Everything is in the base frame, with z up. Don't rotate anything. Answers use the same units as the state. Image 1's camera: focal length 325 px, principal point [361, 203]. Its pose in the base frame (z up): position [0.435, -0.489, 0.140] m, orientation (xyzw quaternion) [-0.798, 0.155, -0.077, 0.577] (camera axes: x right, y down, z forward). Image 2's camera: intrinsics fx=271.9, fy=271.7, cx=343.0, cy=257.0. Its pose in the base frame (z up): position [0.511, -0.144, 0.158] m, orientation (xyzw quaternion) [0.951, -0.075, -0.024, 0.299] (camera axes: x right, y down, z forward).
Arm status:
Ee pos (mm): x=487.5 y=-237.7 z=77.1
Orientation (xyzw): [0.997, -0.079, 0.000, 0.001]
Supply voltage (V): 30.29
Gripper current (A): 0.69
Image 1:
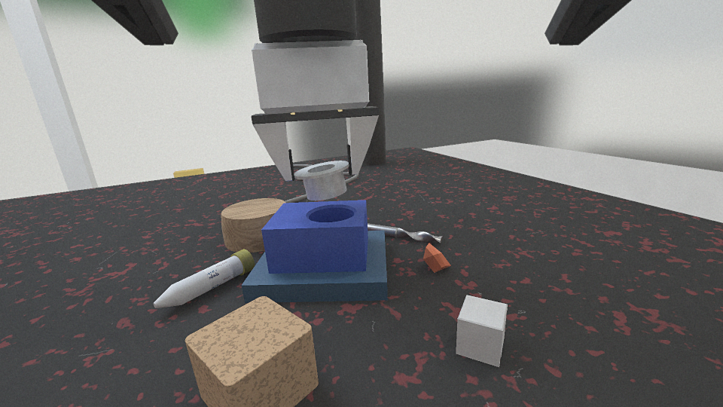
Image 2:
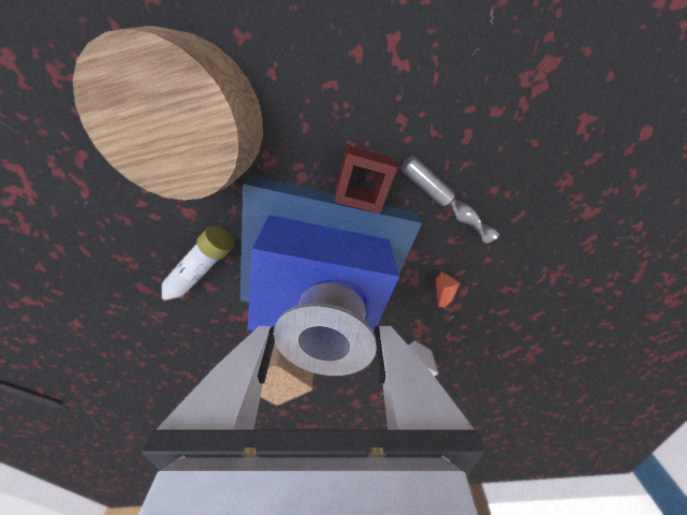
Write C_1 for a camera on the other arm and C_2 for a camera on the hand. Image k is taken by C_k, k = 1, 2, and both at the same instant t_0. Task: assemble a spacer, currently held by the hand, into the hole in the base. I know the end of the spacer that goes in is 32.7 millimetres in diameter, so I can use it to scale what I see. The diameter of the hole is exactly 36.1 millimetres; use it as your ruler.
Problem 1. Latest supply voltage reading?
30.29 V

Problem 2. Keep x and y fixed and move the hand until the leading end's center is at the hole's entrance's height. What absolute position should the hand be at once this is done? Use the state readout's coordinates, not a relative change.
x=487.5 y=-237.7 z=64.3
